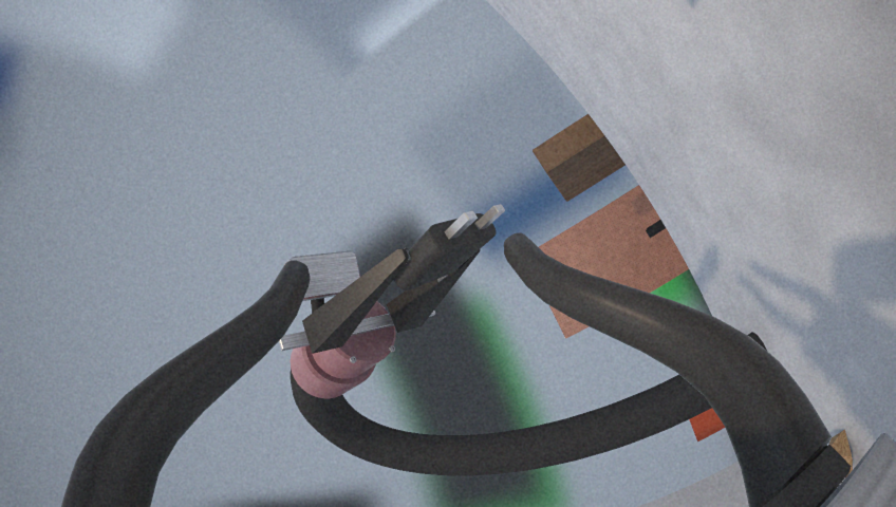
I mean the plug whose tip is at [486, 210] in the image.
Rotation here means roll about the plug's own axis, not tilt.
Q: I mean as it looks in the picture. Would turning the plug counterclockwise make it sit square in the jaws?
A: no

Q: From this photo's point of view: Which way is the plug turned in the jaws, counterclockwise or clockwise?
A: counterclockwise

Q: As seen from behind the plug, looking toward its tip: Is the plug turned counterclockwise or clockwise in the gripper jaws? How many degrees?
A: clockwise, 9 deg
